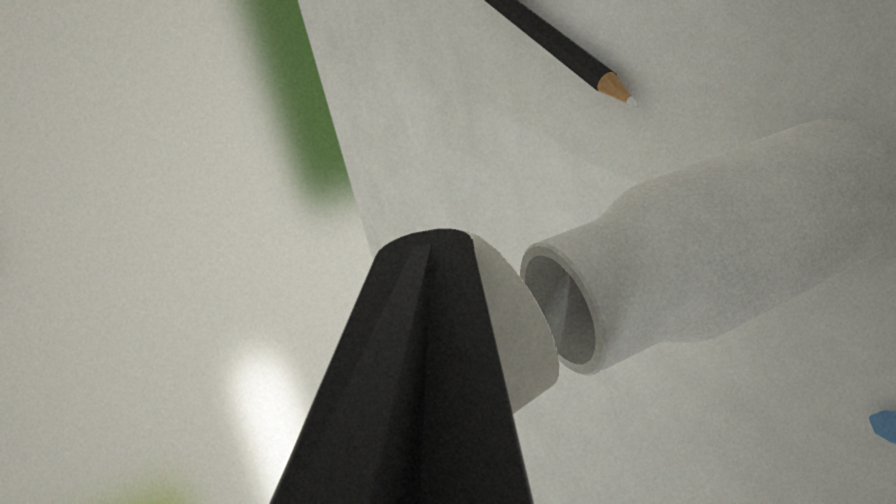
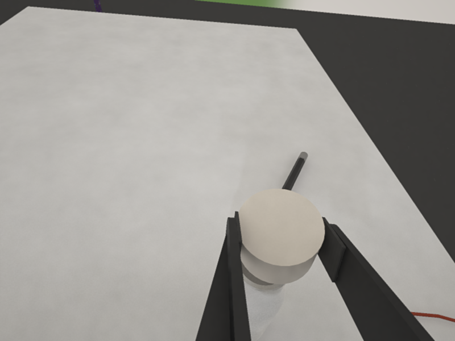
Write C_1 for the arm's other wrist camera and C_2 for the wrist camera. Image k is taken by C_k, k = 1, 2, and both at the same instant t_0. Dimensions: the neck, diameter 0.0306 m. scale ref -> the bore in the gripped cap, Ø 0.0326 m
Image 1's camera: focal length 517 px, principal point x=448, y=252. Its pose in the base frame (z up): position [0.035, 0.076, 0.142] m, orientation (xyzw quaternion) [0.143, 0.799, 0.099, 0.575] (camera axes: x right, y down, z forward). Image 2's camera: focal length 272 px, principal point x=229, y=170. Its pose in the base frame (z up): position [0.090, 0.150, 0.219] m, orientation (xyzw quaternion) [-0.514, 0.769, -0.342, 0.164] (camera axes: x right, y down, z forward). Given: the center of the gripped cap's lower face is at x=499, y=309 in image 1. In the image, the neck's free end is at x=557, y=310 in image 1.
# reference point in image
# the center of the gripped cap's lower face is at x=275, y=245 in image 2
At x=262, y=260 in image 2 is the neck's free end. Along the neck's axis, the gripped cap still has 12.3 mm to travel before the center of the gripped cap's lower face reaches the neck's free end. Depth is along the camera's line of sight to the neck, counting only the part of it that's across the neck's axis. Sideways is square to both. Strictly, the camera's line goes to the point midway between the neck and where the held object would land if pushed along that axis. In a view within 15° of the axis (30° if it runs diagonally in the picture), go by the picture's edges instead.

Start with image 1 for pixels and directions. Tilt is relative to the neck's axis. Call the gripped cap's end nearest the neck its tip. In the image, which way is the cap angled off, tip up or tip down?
Tip up
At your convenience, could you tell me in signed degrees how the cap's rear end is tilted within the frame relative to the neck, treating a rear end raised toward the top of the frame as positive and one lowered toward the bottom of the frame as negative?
-9°
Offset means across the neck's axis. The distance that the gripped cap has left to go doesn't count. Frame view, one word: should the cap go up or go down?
down
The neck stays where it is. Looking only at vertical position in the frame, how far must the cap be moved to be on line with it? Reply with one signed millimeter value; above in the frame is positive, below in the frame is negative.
-4.9 mm
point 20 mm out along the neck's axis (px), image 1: x=476, y=345
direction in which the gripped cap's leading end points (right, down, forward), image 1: [0.83, -0.47, 0.31]
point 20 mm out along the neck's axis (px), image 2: x=270, y=241
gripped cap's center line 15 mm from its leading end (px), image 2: x=278, y=230
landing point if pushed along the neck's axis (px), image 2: x=270, y=257
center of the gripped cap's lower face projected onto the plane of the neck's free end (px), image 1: x=548, y=288
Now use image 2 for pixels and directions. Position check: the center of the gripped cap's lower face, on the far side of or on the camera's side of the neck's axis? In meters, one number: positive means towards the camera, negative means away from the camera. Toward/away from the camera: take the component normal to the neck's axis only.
-0.0040
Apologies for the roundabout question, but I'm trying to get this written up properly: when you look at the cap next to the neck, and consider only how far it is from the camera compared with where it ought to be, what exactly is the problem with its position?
It's too far from the camera
